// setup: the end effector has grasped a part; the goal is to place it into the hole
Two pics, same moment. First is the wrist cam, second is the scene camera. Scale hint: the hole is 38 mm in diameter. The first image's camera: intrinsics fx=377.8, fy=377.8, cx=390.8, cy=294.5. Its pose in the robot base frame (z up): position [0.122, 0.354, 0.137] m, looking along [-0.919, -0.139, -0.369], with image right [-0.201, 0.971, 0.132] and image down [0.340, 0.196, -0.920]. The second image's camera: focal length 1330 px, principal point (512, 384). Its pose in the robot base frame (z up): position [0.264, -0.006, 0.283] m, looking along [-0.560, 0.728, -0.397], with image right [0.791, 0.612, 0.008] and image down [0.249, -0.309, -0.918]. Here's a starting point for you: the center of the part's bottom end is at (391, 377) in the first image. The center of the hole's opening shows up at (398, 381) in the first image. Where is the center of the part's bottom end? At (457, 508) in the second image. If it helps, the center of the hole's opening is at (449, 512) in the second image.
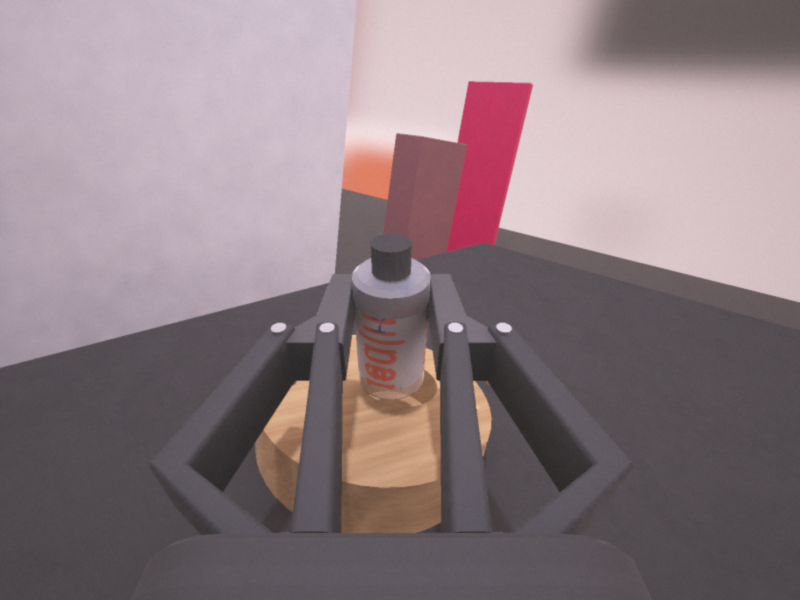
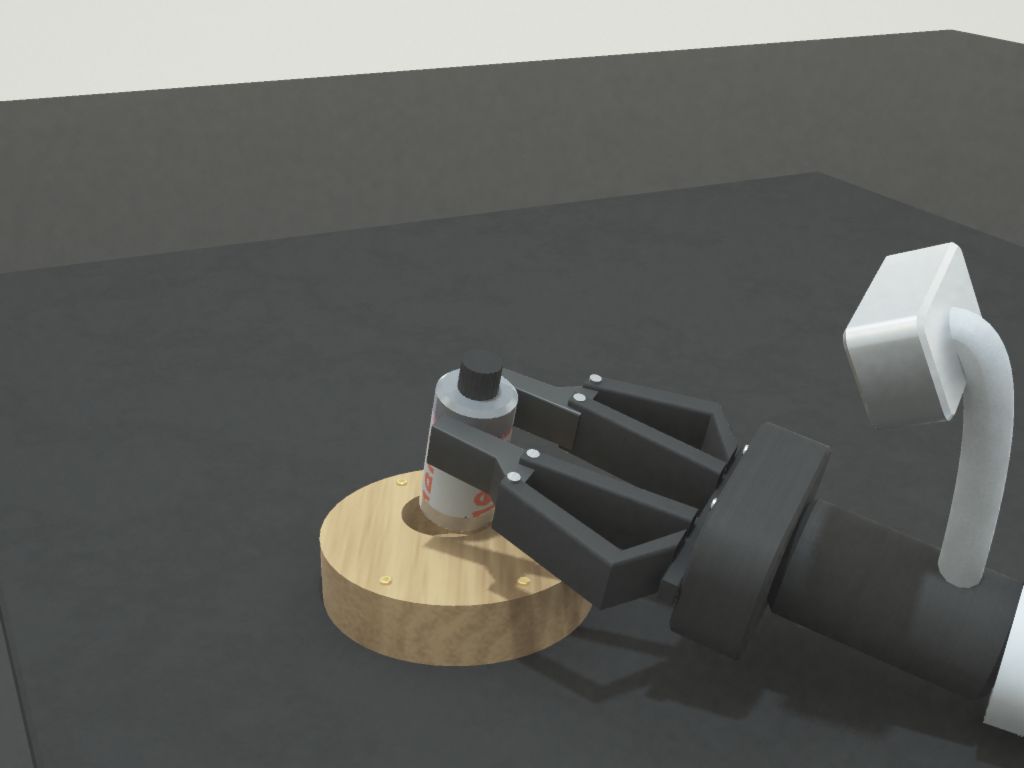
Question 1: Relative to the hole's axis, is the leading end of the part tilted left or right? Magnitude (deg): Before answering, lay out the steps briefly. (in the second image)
Leading end at (457, 508)
50 mm back along its center line: (475, 404)
If it were straight, that would be at (456, 388)
The difference has a component of 18.2 px right
At about 2.74 px/mm, that's 18.2 / 2.74 = 6.6 mm
Its upper end leans asin(6.6 / 50) = 8° that way, so its leading end points left
Final answer: 8° left
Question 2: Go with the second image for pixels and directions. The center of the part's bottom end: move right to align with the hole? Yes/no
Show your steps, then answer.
Leading end at (457, 508), hole at (449, 512)
Gap along the axis ≈ 5.4 mm
Pushed straight in, it lands at (457, 520)
Its miss has a component of 7.6 px right
Scale that way ≈ 2.59 px/mm
Offset = 7.6 / 2.59 = 2.9 mm
Final answer: No
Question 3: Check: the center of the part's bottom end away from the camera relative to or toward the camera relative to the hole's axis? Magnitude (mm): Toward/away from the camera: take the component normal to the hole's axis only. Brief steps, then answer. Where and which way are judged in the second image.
The second image: leading end at (457, 508), hole at (449, 512)
The first image: leading end at (391, 377), hole at (398, 381)
Let g be the gap along the axis, d the offset away from the second image's camera, and s the offset to the right in the second image
s ≈ 2.9 mm
In the second image it looks 1.7 mm out along the axis: 0.88 g + 0.48 d = 1.7
In the first image it looks -3.6 mm across the axis (right is positive): 0.82 d + 0.58 s = -3.6
Solving: g = 5.4 mm, d = -6.4 mm
Final answer: 6.4 mm toward
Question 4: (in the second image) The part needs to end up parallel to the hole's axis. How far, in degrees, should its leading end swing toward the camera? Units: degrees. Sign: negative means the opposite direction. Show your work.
If it were straight, the part would be seen about 61° from end-on
It's seen about 49° from end-on
Its upper end leans 61 - 49 = 12° toward the camera, so its leading end points away from the camera
Final answer: 12
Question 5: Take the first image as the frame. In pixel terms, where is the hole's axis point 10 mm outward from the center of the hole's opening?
(401, 363)
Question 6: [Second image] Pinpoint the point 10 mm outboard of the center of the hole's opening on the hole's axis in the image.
(449, 489)
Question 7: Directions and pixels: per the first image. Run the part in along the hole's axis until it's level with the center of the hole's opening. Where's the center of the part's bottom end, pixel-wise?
(389, 387)
